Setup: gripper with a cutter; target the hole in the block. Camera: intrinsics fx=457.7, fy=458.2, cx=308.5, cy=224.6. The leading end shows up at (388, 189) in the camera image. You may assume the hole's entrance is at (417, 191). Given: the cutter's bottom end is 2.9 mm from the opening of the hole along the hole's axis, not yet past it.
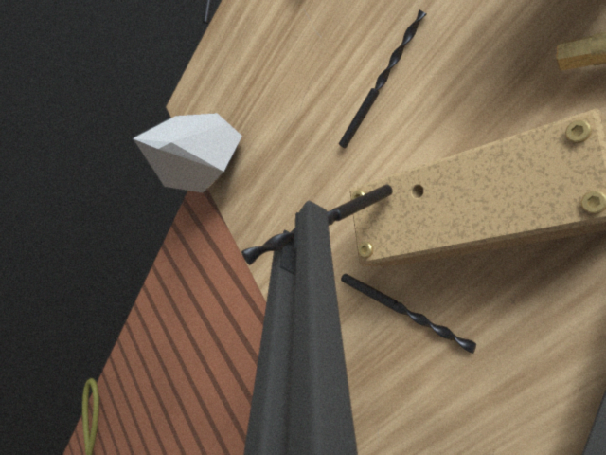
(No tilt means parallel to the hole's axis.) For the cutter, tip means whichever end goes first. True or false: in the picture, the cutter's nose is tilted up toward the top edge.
True
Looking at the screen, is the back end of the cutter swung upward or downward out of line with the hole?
downward
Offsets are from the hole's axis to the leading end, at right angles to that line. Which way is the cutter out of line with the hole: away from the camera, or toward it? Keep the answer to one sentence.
It is out of line away from the camera.
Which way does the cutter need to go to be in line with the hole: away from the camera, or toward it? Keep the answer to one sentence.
It needs to go toward the camera.
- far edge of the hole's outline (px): (411, 190)
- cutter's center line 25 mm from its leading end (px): (345, 210)
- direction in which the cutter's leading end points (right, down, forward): [0.67, -0.32, 0.67]
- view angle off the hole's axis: 31°
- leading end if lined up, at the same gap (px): (413, 190)
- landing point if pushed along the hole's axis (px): (392, 190)
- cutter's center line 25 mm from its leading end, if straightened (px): (345, 181)
